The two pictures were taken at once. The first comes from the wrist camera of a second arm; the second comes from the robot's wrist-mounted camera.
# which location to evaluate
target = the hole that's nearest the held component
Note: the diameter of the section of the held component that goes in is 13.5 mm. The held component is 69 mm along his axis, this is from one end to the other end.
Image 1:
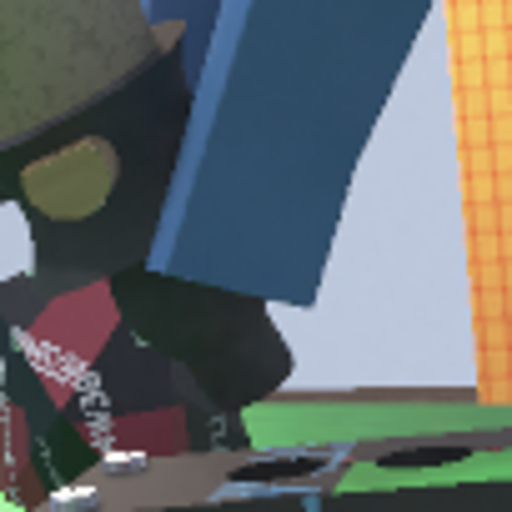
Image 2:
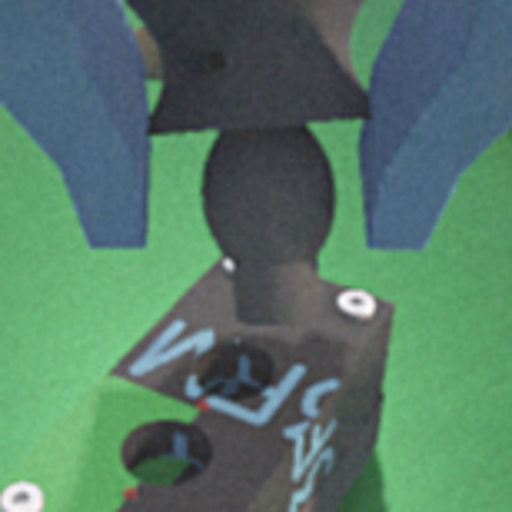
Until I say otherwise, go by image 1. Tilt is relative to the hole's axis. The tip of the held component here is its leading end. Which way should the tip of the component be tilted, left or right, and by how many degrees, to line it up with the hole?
Left, 25 degrees
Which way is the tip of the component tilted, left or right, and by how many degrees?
Right, 25 degrees
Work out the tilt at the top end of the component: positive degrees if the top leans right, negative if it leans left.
-25°
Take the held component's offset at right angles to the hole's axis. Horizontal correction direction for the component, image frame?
right
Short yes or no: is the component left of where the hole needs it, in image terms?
Yes
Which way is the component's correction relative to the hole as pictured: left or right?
Right
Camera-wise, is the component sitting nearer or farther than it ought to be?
farther
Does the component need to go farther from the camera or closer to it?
Closer to the camera, by 7 mm.
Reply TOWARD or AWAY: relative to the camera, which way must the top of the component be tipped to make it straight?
AWAY
